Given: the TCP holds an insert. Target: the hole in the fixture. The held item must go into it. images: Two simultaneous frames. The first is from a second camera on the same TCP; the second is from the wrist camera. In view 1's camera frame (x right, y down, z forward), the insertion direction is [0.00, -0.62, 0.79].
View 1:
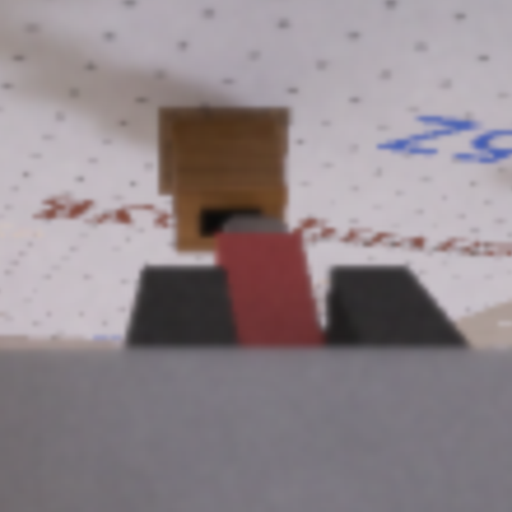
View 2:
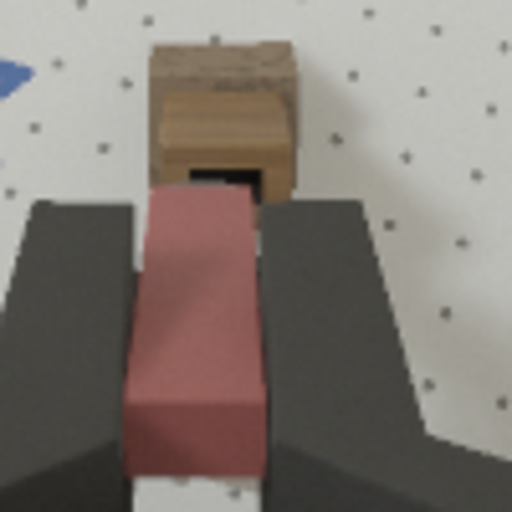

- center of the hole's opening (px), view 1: (230,222)
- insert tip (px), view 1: (252,224)
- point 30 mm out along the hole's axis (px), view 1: (247,390)
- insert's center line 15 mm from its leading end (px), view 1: (264,300)
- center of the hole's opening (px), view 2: (226,187)
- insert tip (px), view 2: (201,193)
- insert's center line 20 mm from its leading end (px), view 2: (199,273)
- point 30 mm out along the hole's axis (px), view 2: (234,315)
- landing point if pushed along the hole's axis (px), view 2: (201,190)
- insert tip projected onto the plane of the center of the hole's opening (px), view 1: (252,219)
